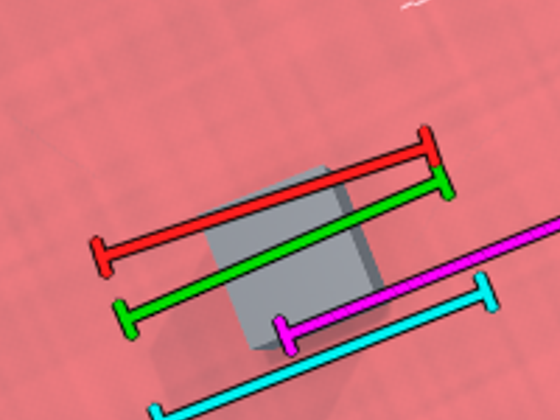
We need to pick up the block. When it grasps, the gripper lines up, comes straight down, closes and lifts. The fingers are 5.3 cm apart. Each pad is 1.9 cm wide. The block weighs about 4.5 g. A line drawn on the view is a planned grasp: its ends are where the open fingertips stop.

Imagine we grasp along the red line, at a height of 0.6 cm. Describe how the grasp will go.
It's held firmly, and lifts cleanly.
